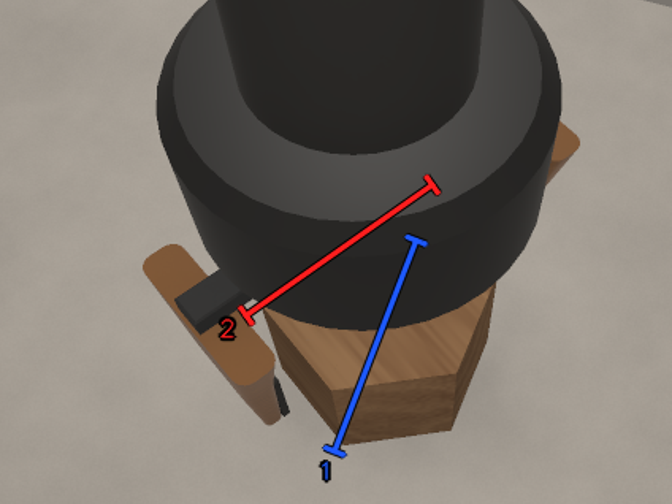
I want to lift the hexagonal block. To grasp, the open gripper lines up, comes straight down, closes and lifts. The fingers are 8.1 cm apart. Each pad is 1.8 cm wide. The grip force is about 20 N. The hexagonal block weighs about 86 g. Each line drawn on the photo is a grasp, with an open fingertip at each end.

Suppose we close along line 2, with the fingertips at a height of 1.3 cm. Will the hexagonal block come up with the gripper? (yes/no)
no
